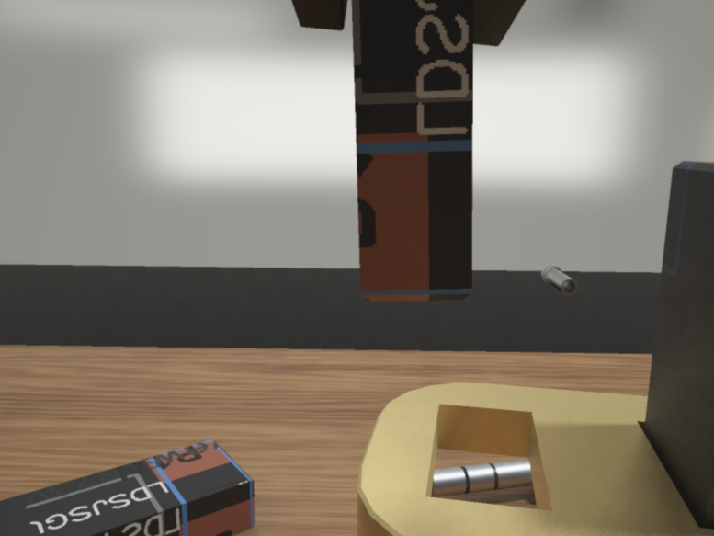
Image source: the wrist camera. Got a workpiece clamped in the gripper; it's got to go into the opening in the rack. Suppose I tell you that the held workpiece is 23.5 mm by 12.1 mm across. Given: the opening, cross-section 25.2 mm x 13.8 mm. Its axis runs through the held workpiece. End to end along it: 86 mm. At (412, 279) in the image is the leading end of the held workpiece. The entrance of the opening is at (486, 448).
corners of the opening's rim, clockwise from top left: (438, 403), (531, 411), (552, 511), (425, 496)
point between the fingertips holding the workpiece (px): (402, 0)
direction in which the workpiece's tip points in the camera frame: [0.03, 0.98, 0.19]
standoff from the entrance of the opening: 22.0 mm
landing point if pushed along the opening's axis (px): (407, 438)
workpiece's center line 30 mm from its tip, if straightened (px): (418, 31)
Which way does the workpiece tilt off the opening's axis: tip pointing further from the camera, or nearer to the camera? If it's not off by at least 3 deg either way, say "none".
none
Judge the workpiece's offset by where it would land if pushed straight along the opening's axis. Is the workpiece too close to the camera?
No.
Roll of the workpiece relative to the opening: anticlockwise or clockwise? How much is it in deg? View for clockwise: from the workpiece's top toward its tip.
anticlockwise, 8 deg
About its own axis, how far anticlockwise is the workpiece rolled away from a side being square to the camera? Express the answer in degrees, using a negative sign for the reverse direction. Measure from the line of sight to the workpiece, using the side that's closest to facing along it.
2
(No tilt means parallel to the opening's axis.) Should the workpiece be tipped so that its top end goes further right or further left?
right
